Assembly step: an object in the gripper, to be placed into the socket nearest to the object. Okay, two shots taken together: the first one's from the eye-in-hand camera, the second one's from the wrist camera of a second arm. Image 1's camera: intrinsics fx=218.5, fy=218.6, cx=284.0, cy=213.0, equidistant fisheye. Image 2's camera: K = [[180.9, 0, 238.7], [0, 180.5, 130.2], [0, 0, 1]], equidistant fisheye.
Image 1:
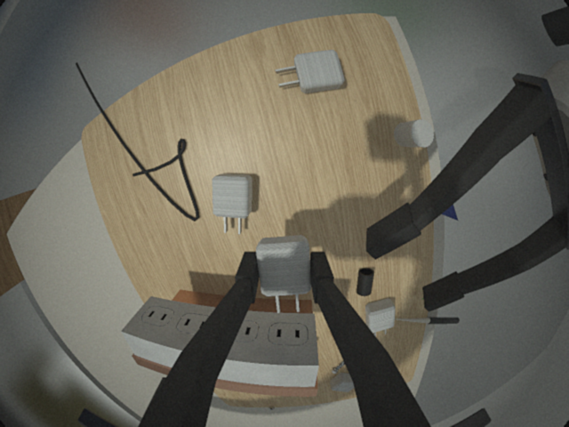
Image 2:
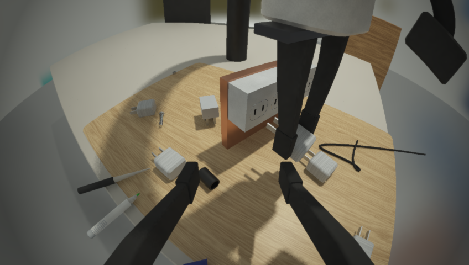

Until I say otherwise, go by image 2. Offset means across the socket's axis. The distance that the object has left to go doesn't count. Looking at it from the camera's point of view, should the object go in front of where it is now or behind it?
front
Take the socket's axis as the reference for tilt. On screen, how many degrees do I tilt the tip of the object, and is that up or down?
2°, down
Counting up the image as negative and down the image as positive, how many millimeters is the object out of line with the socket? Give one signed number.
+3.9 mm
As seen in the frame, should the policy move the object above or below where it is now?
Above
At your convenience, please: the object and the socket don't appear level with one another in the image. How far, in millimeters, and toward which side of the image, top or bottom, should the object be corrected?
Toward the top, 3.9 mm
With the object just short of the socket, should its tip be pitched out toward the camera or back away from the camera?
Back away from the camera
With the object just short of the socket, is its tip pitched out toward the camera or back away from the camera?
Out toward the camera
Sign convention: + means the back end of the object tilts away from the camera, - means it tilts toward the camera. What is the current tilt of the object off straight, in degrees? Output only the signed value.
+9
